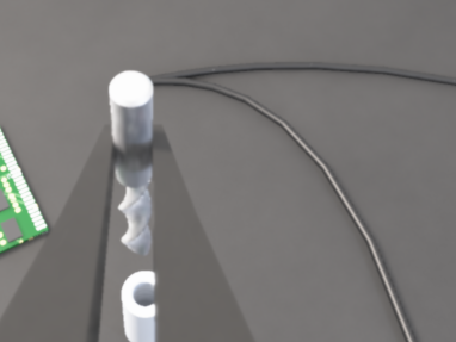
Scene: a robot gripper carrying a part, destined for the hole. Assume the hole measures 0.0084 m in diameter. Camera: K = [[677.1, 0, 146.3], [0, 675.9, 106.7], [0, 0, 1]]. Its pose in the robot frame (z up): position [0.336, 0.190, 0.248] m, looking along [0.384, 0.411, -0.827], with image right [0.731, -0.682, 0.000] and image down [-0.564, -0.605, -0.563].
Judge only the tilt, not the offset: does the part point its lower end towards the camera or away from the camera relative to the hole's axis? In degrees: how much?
0°
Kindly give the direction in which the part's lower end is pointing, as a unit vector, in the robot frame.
[0.00, 0.00, -1.00]
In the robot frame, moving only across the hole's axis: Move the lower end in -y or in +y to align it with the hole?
-y
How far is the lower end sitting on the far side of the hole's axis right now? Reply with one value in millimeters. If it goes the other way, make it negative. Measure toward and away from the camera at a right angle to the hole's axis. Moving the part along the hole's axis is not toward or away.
1.9
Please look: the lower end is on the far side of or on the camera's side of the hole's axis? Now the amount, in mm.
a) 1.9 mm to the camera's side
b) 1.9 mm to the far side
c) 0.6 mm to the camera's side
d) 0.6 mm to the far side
b
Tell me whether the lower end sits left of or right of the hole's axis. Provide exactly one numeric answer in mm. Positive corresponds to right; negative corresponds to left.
-2.4
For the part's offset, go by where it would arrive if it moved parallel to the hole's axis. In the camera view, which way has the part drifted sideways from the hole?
To the left
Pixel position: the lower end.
(136, 245)
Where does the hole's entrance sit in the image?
(145, 293)
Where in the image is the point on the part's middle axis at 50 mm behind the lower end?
(133, 155)
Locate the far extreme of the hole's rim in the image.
(145, 280)
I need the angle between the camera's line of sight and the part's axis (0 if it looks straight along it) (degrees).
23°
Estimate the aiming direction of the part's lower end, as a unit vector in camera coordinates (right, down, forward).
[0.00, 0.56, 0.83]
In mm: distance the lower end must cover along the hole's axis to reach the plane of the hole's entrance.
34.3 mm
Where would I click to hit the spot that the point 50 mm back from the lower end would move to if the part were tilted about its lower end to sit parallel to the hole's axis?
(133, 155)
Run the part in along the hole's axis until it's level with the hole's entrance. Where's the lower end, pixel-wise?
(137, 287)
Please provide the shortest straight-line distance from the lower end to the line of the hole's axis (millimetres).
3.1 mm
